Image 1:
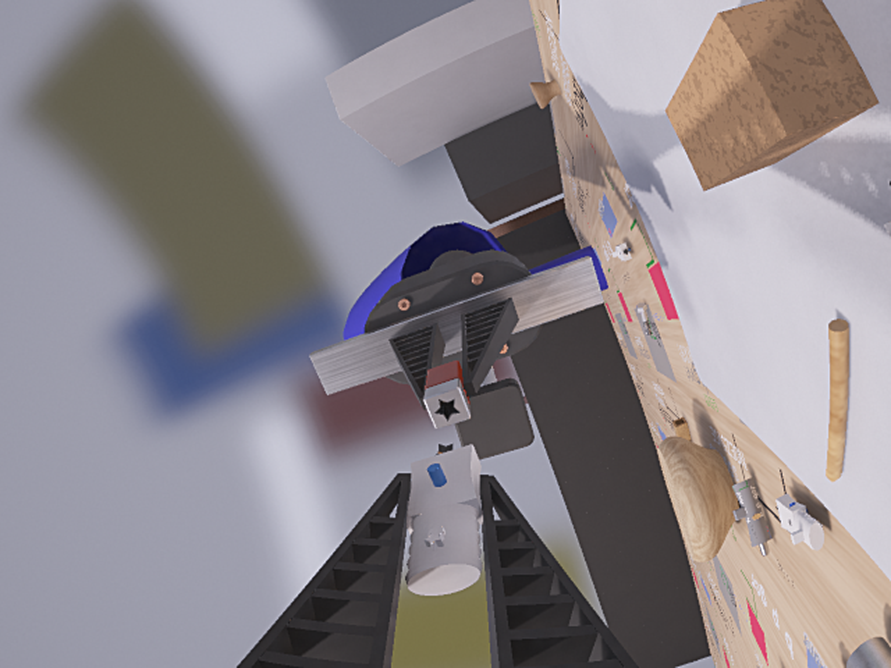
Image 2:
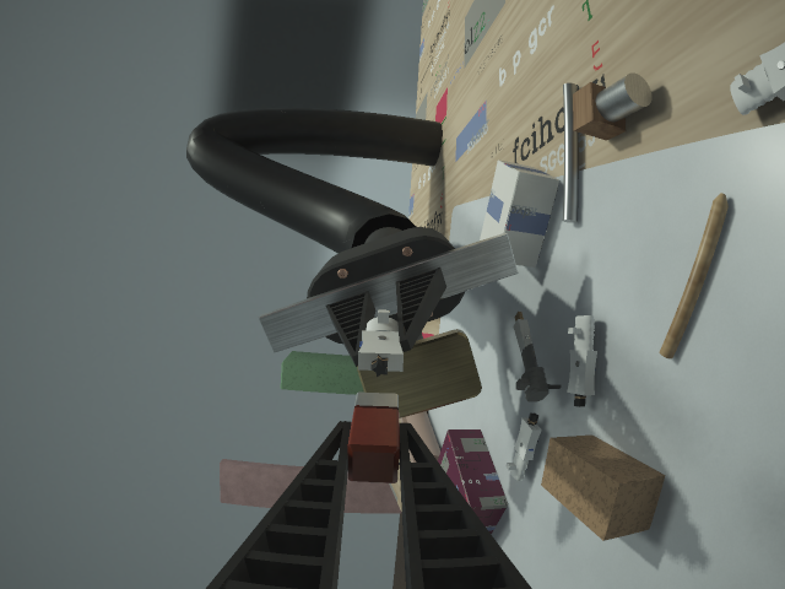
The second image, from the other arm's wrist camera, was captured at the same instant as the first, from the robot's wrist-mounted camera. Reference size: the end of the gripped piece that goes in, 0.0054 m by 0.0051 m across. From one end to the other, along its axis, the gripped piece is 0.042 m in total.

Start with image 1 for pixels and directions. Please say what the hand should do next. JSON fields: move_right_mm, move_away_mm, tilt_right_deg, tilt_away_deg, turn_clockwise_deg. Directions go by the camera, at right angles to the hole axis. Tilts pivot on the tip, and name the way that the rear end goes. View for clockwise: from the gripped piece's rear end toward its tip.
{"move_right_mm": 0.0, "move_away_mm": 0.1, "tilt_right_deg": 0, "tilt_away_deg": 0, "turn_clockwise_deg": 0}
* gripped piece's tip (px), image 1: (446, 451)
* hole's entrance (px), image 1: (447, 409)
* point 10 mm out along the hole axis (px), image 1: (447, 425)
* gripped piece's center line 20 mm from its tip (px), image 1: (445, 502)
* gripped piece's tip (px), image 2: (380, 370)
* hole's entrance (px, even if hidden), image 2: (377, 409)
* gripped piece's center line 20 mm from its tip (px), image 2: (381, 345)
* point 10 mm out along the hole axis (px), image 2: (378, 391)
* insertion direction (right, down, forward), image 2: [0.00, 0.27, -0.96]
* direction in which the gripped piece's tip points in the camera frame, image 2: [-0.01, 0.27, -0.96]
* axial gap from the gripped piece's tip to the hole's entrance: 24 mm
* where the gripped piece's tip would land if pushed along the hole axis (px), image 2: (377, 409)
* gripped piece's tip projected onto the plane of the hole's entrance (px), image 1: (447, 408)
